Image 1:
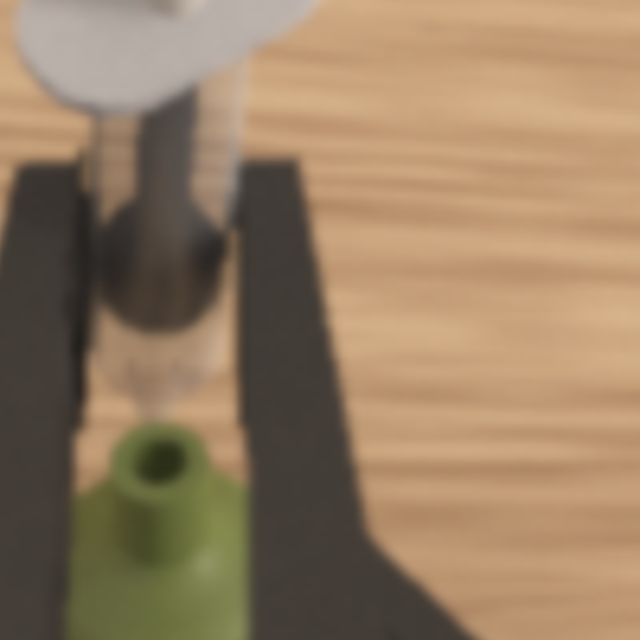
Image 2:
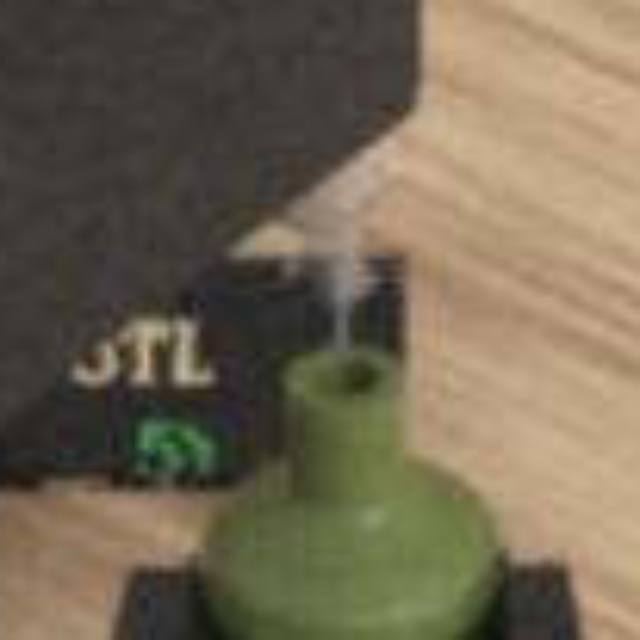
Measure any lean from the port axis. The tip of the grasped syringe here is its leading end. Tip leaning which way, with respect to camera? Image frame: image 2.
Away from the camera.
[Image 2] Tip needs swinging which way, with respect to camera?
Toward the camera.
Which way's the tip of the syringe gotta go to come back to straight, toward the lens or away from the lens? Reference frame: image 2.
Toward
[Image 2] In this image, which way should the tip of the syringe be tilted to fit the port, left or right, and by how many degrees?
Left, 6 degrees
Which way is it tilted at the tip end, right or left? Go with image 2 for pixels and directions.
right
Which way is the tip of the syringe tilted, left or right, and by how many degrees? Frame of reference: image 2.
Right, 6 degrees
